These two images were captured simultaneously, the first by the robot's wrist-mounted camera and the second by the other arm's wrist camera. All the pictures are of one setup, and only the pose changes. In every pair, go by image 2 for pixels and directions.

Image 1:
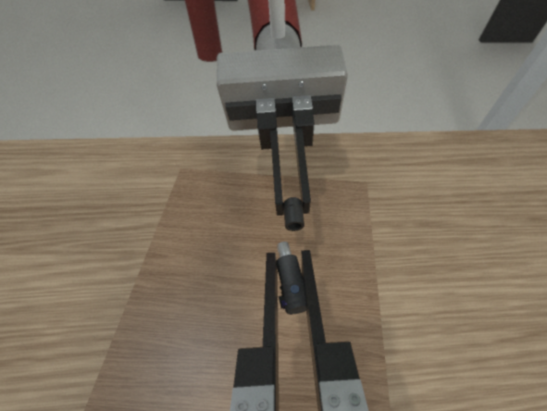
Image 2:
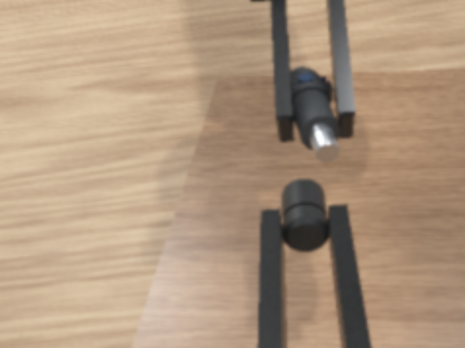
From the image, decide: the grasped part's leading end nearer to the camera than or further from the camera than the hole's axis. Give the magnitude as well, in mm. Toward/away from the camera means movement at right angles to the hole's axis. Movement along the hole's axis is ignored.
Nearer, 6 mm
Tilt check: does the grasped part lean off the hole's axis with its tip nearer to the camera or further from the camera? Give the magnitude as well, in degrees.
Further, 5.2°
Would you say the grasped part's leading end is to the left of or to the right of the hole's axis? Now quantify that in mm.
Right, 11 mm

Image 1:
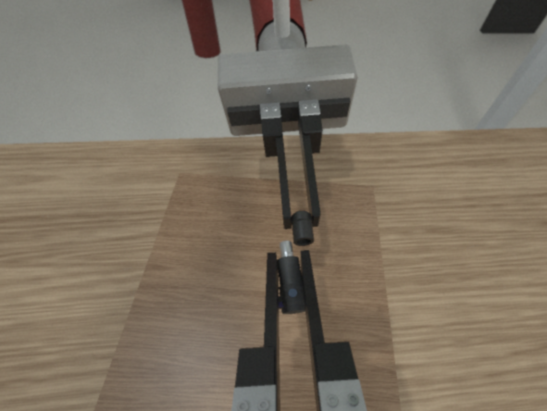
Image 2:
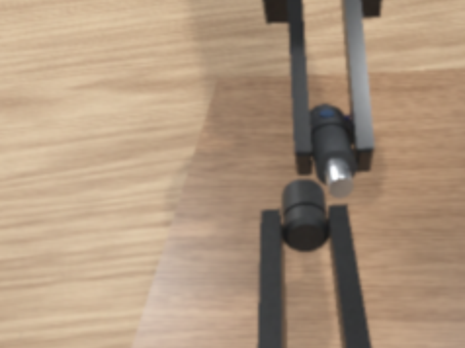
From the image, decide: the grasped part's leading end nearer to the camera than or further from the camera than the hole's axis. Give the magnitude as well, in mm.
Nearer, 1 mm
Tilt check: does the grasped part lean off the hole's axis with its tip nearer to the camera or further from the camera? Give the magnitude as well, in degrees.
Nearer, 1.7°
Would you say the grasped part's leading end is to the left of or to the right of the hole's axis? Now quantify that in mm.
Right, 14 mm
